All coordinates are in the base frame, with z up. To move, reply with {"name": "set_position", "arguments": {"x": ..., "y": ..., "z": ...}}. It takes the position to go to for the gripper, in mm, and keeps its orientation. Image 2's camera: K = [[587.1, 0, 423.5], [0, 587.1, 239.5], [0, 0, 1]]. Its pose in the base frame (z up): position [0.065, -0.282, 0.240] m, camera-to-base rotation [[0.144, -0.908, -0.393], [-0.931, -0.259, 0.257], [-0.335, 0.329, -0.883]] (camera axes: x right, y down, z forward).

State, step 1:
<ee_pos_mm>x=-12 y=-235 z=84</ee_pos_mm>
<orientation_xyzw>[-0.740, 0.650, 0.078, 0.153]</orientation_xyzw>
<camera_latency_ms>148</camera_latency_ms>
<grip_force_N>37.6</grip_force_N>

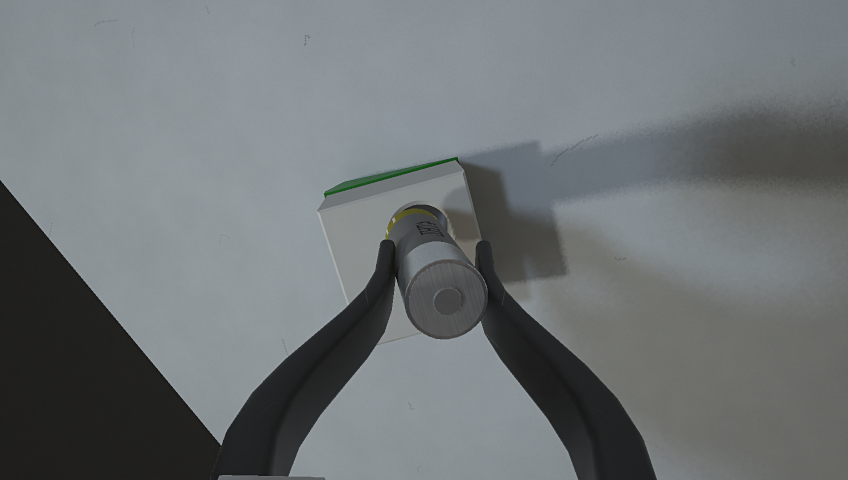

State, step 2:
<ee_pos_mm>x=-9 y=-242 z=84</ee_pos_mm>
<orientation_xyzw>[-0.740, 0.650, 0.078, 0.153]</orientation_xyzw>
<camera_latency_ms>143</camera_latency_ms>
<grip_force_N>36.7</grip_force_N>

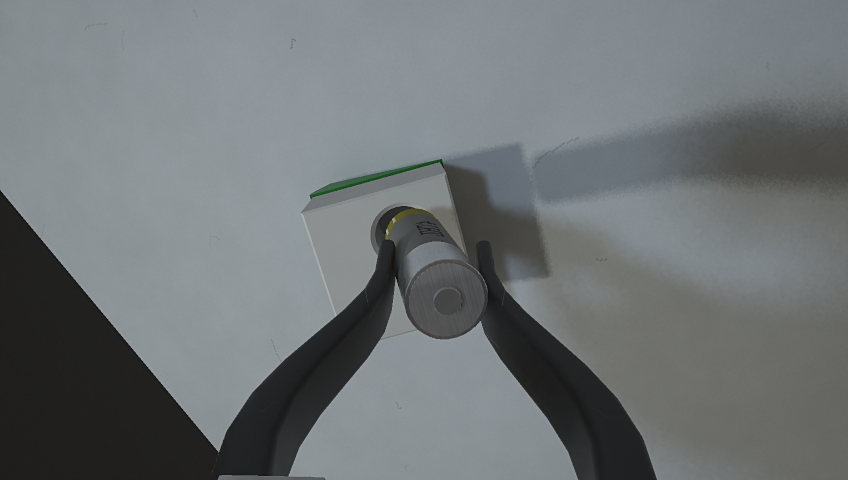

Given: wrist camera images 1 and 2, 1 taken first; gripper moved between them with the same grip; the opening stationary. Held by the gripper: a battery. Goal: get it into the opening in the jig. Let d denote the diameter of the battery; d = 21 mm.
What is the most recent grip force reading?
36.7 N
